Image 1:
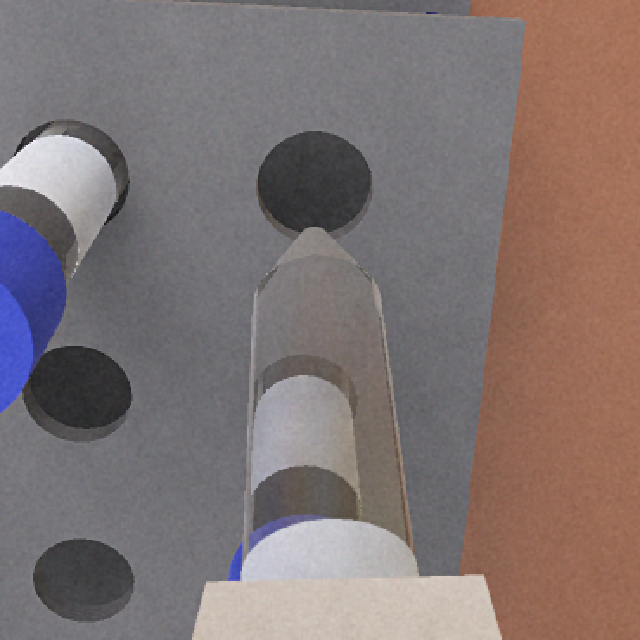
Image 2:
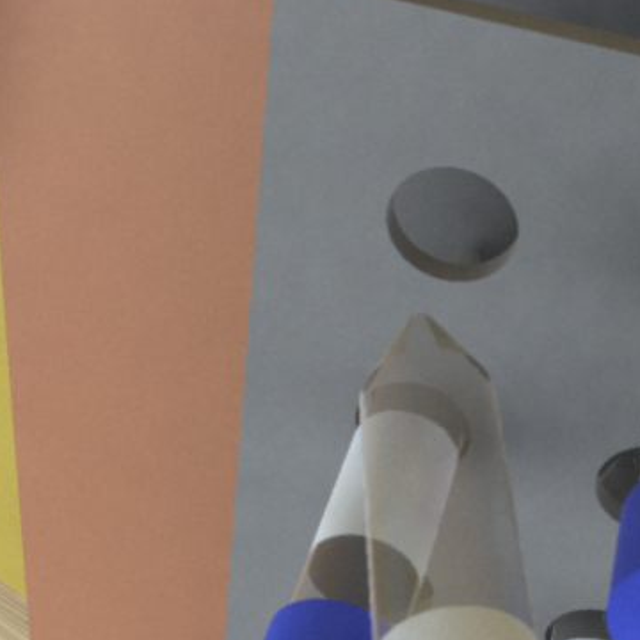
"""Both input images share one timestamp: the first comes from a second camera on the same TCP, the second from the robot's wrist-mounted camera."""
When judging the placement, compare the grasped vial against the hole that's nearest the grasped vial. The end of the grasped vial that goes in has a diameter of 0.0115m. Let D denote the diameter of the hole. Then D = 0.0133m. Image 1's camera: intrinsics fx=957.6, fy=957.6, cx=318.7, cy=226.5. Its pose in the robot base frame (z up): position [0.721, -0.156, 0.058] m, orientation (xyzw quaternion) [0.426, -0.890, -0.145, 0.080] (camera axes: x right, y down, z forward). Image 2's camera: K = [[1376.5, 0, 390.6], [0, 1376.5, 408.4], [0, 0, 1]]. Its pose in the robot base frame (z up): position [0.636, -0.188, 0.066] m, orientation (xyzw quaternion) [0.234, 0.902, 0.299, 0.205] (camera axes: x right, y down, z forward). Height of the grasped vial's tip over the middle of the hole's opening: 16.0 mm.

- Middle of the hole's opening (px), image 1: (314, 188)
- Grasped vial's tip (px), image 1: (314, 238)
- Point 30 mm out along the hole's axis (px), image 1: (320, 290)
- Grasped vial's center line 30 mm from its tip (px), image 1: (325, 482)
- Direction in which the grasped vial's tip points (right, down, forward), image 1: [-0.03, -0.58, 0.82]
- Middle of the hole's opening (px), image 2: (451, 226)
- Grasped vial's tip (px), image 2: (419, 325)
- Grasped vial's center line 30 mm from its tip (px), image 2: (447, 577)
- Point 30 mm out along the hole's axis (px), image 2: (379, 422)
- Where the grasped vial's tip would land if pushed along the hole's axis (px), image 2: (454, 229)
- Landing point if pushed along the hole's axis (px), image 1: (312, 191)

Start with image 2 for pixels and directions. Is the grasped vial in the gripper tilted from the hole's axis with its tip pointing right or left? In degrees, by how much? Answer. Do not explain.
Left, 16 deg
